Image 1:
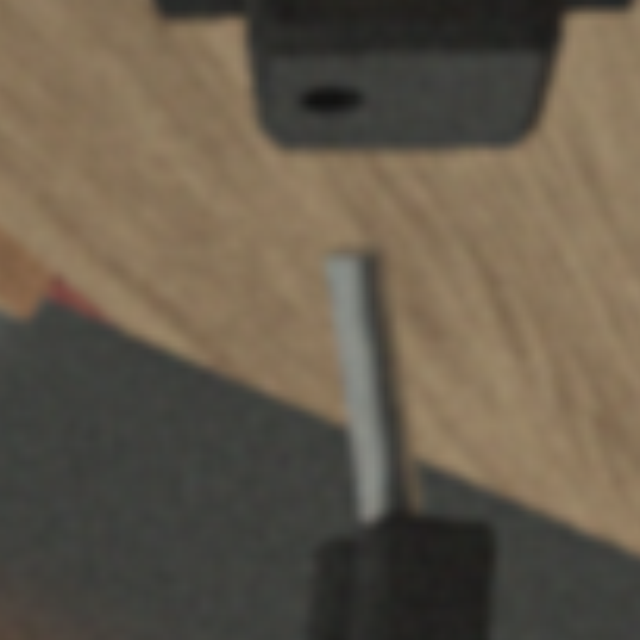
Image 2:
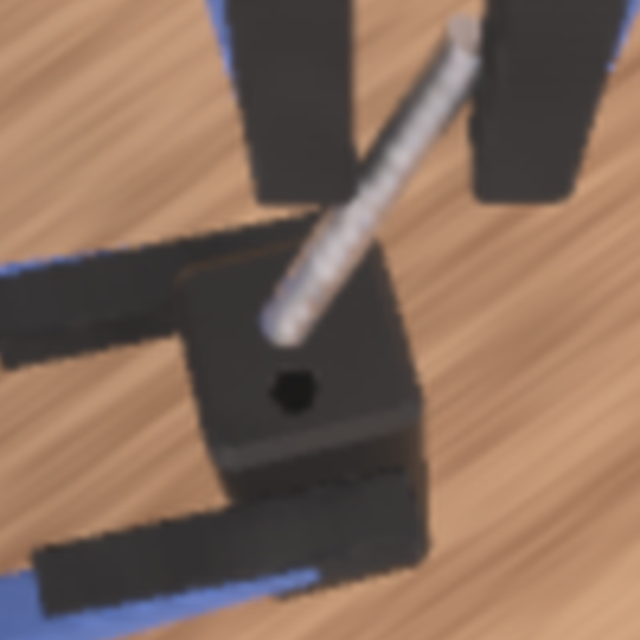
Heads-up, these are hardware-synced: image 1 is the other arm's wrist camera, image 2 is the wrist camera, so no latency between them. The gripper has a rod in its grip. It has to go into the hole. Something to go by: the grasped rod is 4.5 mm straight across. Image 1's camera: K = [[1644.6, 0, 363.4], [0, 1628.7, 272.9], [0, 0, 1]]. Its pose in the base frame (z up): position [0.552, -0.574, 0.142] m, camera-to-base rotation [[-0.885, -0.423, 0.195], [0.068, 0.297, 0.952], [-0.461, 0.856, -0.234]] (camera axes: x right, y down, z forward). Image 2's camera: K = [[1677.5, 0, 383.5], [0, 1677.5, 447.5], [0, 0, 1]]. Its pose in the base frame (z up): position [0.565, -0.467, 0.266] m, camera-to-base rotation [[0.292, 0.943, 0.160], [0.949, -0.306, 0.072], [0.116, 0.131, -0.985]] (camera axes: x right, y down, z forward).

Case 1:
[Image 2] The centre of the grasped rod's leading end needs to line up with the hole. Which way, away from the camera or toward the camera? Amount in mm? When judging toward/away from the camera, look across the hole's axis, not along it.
Toward, 1 mm
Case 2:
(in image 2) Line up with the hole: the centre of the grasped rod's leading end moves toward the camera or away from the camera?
Toward
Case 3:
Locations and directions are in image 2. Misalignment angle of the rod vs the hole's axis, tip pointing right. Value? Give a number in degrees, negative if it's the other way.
-30
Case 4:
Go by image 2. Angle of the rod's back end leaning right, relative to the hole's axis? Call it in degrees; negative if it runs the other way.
30
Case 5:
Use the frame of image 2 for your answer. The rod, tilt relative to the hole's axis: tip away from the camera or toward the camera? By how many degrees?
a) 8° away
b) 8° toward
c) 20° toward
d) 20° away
b
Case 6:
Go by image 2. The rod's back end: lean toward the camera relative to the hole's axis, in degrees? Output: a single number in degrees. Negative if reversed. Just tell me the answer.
-8
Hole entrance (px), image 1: (331, 101)
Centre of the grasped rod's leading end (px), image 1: (354, 250)
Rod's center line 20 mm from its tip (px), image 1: (390, 505)
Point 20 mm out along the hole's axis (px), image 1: (336, 358)
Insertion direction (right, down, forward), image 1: [-0.02, -0.95, 0.30]
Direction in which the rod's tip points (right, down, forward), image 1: [-0.13, -0.97, -0.22]
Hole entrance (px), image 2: (294, 389)
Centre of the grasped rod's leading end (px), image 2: (283, 326)
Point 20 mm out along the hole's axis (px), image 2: (273, 303)
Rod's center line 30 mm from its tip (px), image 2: (429, 105)
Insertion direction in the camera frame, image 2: [0.04, 0.34, 0.94]
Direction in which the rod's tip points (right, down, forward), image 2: [-0.42, 0.52, 0.74]
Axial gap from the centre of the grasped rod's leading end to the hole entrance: 12 mm
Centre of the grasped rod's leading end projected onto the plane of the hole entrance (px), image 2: (294, 375)
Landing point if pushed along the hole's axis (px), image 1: (351, 103)
